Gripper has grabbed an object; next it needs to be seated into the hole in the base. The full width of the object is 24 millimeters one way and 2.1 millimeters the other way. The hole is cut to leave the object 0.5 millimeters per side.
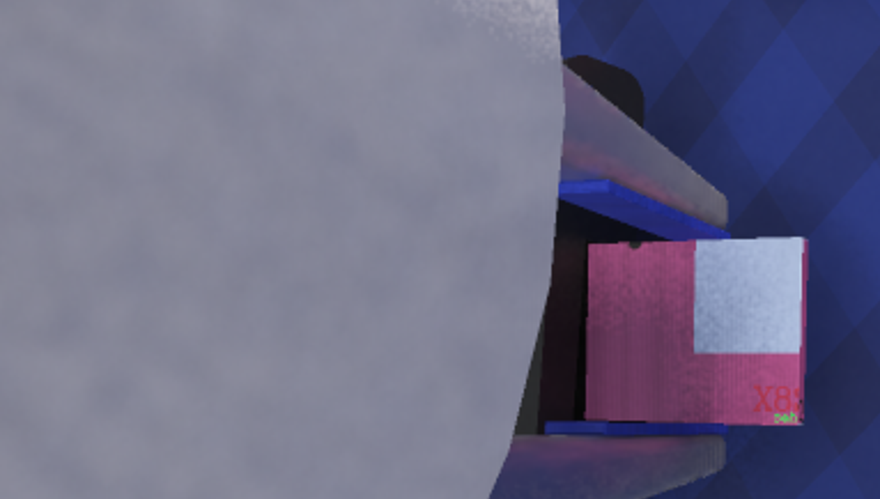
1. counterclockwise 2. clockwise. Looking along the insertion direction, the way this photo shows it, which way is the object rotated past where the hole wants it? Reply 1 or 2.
1

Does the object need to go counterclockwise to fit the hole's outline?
No

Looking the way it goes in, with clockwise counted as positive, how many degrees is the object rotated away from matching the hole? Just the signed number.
-5

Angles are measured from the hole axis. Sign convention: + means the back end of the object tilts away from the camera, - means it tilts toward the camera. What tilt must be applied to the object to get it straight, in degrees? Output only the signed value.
-17

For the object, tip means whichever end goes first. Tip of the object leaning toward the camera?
Yes

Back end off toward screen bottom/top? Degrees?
Toward screen bottom, 3°
